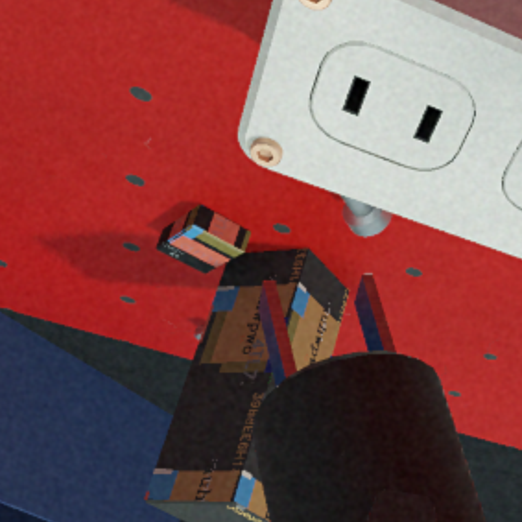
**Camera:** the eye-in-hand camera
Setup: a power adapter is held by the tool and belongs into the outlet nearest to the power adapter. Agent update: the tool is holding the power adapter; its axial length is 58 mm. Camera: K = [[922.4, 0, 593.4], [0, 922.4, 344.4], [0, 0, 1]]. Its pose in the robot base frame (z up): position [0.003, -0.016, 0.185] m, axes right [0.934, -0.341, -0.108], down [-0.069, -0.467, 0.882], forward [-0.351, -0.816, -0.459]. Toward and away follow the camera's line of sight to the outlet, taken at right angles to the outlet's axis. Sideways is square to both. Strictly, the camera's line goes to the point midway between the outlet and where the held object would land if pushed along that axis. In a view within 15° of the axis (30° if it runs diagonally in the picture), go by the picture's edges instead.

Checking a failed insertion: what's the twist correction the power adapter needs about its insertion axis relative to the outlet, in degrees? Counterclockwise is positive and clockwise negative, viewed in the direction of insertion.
-7°
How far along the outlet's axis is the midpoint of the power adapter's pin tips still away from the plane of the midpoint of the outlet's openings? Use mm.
47.4 mm
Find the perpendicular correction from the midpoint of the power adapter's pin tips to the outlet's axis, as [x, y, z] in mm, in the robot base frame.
[1.8, -5.2, 0.6]
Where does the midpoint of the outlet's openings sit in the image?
(392, 110)
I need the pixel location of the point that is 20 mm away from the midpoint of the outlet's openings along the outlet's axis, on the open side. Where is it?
(375, 185)
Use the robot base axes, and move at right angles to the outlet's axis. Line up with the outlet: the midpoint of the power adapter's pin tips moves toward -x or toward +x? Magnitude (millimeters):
+x, 1.8 mm
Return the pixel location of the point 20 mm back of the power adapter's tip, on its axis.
(349, 418)
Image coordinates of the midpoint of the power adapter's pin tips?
(315, 289)
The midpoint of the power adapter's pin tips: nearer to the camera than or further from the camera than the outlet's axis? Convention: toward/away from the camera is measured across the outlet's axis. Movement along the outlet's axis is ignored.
Nearer
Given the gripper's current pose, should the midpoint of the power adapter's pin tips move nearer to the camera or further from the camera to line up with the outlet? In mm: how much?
Further, 2.9 mm
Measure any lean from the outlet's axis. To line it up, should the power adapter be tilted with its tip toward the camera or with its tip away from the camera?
Tilt it 4° with its tip away from the camera.
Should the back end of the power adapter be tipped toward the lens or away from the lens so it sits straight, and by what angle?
Toward the lens, 4°
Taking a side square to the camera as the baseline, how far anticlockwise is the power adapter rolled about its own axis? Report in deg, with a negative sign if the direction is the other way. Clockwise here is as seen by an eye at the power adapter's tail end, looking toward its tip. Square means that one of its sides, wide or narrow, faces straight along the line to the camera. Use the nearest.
-16
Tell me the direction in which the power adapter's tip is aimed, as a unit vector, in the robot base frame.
[-0.43, 0.13, -0.89]
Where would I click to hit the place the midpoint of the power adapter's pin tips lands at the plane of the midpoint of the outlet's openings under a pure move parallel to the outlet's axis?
(368, 88)
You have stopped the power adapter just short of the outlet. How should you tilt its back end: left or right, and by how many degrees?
Left, 23°
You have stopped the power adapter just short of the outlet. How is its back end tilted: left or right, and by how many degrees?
Right, 23°
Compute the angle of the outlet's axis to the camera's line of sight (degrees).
36°
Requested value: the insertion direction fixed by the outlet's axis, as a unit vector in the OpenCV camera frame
[-0.01, -0.75, 0.66]
